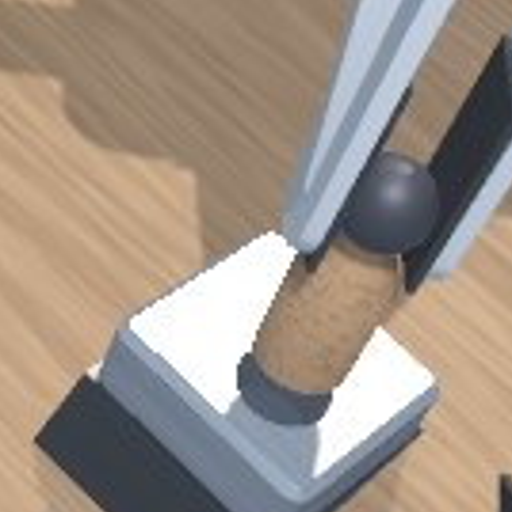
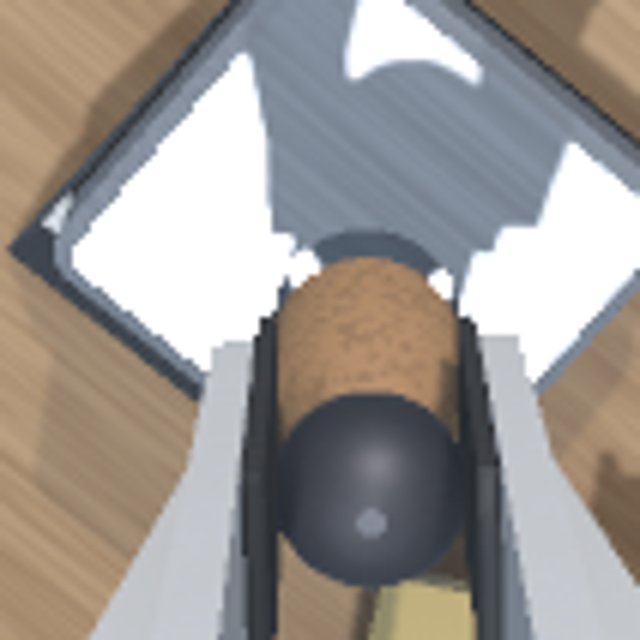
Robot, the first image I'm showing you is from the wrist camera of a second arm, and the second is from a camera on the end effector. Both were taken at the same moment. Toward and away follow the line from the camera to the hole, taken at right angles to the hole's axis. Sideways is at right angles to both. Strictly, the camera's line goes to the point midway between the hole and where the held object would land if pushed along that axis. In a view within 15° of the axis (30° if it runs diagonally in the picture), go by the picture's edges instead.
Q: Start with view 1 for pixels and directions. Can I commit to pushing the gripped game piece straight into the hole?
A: Yes. It's lined up and straight, so push it straight in.
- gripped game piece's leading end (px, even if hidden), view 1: (300, 355)
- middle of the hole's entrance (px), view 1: (283, 385)
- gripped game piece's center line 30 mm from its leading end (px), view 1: (390, 196)
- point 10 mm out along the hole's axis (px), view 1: (310, 338)
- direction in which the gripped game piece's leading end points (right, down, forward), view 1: [-0.26, 0.58, 0.77]
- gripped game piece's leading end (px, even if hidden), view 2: (366, 346)
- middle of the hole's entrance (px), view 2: (366, 319)
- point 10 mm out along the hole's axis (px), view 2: (367, 360)
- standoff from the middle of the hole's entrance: 6.5 mm
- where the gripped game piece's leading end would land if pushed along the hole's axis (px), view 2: (365, 319)
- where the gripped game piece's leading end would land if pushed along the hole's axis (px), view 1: (283, 385)
